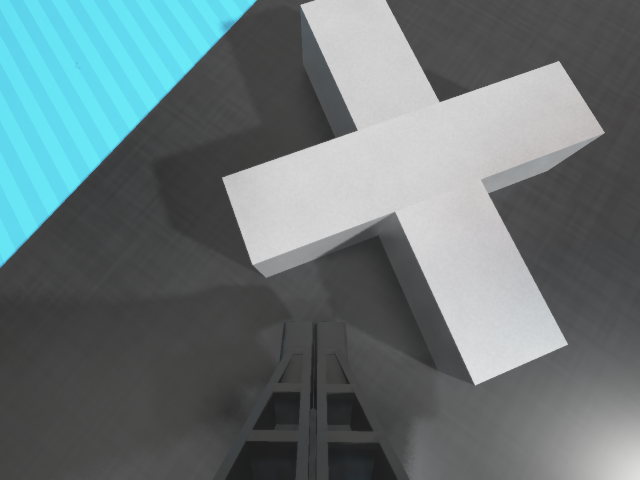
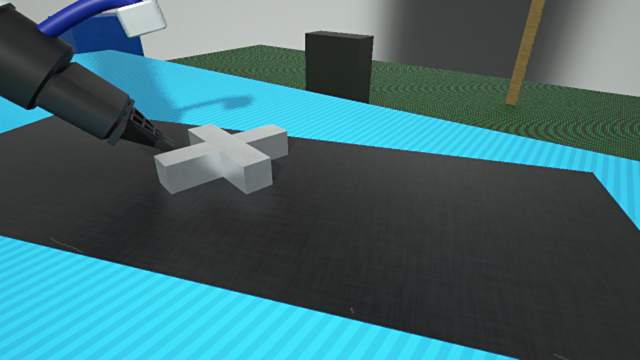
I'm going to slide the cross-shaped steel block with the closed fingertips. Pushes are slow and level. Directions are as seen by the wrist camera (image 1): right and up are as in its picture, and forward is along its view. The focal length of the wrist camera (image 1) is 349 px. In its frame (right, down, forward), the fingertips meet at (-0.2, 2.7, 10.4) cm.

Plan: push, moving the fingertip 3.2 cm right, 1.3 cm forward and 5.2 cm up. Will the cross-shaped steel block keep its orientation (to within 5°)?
Yes

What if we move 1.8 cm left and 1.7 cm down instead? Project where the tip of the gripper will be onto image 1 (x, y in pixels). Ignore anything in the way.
(254, 389)

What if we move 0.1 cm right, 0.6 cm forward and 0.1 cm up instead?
(319, 325)

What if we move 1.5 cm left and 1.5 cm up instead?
(265, 282)
